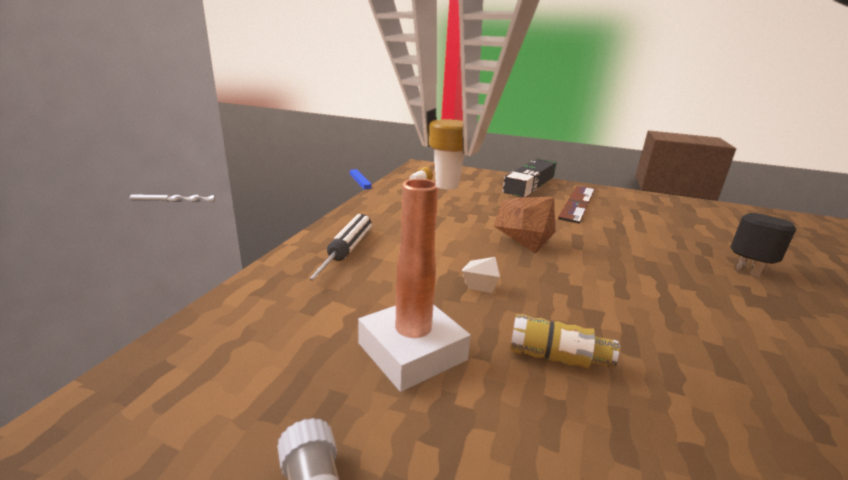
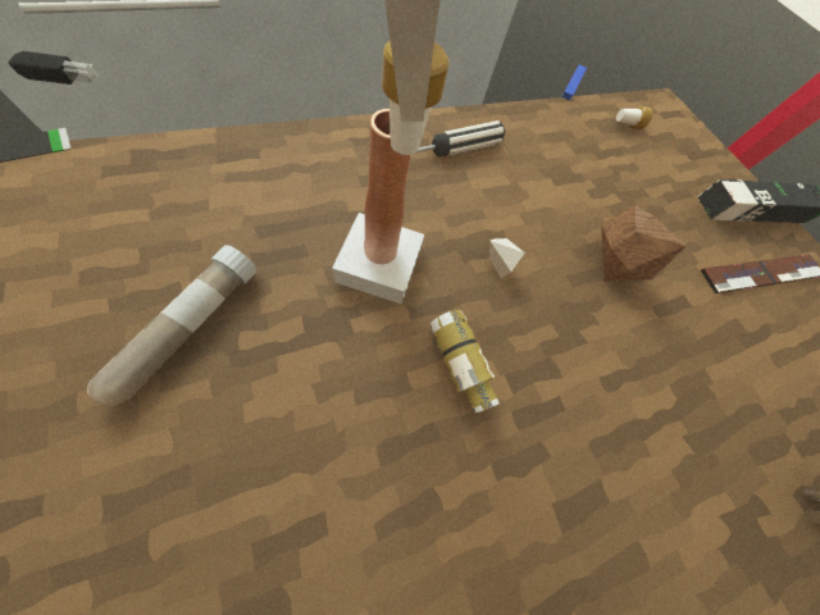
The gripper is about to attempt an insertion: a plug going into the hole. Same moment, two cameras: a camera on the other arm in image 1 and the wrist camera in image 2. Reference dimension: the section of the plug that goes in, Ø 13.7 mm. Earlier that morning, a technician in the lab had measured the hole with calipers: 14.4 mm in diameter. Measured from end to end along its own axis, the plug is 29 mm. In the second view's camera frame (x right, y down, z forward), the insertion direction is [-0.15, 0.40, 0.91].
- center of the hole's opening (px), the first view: (420, 183)
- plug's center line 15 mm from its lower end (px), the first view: (449, 154)
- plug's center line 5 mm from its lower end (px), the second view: (406, 132)

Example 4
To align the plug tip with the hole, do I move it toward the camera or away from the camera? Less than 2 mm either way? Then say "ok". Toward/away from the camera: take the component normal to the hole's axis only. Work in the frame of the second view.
away
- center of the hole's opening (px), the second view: (392, 123)

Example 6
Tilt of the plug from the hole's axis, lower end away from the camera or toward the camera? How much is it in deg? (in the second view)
0.6 deg toward
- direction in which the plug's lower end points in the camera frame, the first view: [-0.04, 0.90, 0.42]
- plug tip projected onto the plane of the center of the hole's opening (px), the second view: (404, 146)
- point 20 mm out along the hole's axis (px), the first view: (422, 142)
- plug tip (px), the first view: (447, 185)
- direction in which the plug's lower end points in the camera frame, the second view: [-0.14, 0.41, 0.90]
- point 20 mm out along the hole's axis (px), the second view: (398, 64)
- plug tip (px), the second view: (404, 144)
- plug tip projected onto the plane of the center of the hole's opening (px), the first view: (447, 187)
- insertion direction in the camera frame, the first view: [-0.05, 0.90, 0.42]

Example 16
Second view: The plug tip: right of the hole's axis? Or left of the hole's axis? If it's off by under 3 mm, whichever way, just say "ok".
right

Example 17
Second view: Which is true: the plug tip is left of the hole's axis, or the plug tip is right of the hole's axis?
right
